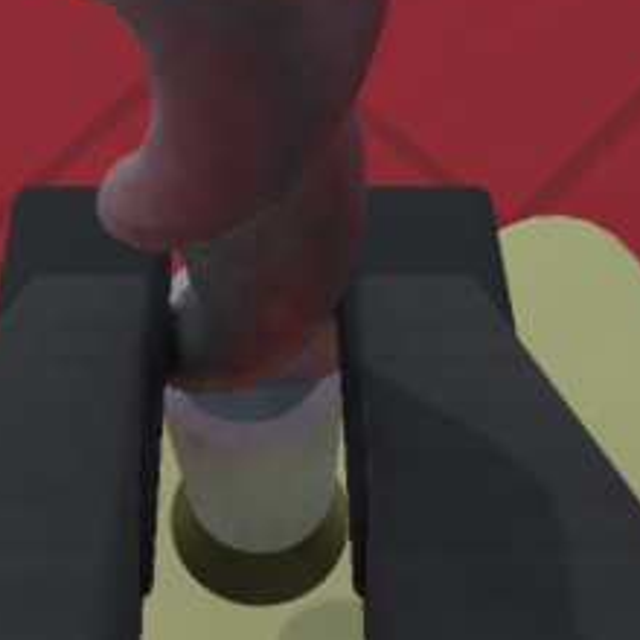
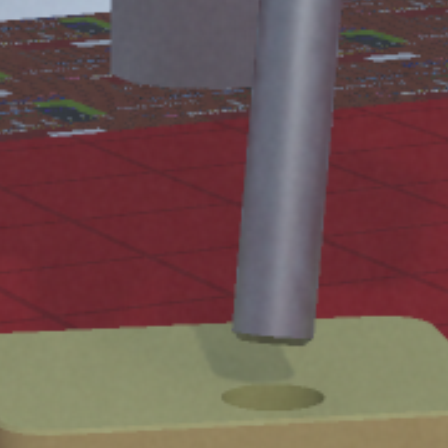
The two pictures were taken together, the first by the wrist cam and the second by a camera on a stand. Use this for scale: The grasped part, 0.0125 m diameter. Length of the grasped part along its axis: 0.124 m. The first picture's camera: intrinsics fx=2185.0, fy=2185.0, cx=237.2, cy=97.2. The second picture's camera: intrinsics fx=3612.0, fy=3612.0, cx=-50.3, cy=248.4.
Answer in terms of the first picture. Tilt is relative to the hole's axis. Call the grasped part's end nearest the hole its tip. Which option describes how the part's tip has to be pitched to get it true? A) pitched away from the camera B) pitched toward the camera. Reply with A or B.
B
